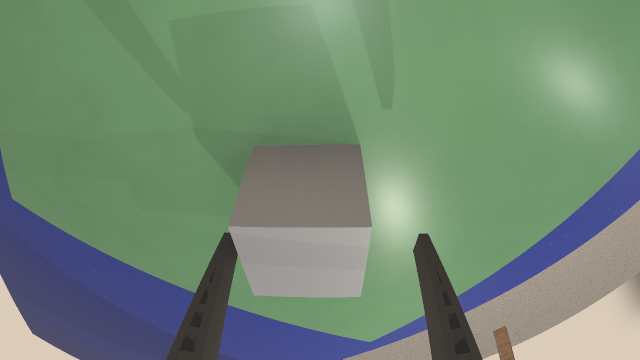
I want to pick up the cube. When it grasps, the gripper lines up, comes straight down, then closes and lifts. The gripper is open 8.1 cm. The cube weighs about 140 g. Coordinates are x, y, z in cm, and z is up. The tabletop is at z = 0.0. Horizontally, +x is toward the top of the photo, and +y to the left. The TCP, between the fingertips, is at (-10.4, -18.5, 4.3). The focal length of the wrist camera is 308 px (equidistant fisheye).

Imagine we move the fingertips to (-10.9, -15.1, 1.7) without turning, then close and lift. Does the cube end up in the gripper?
No

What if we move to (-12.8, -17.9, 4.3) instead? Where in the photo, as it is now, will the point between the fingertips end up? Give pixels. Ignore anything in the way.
(313, 273)

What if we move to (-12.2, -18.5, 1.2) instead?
(325, 218)

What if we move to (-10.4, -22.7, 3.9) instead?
(417, 235)

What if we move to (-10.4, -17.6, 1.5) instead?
(308, 198)
